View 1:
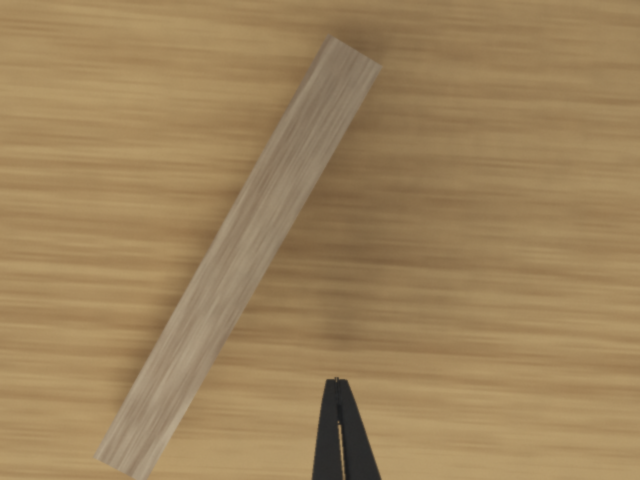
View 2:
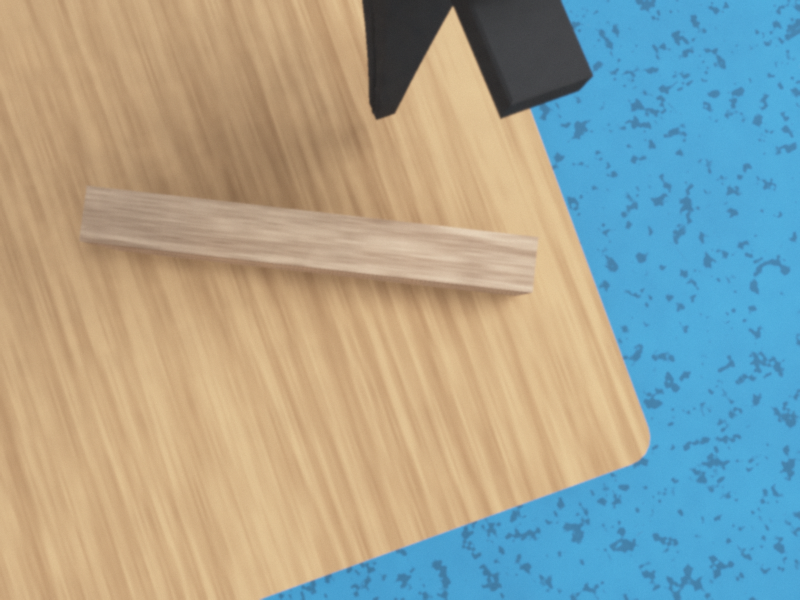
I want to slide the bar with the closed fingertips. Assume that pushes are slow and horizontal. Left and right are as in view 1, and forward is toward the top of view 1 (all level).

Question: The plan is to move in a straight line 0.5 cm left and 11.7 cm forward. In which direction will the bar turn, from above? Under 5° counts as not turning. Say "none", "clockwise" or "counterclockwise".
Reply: counterclockwise

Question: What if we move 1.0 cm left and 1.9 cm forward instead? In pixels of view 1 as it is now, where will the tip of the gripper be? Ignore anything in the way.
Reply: (307, 334)
